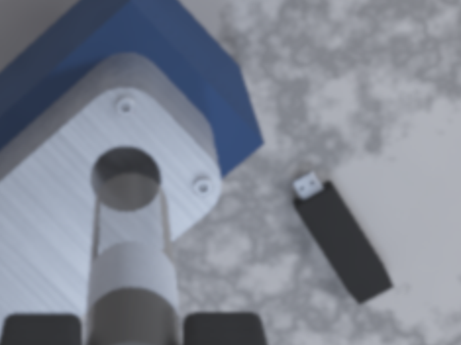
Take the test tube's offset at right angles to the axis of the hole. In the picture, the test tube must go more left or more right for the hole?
More left
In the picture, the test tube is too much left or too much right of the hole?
Too much right
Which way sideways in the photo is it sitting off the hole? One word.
right
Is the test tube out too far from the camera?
No
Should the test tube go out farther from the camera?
Yes
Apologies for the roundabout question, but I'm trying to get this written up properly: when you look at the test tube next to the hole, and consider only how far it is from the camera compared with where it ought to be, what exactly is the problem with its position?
It's too close to the camera
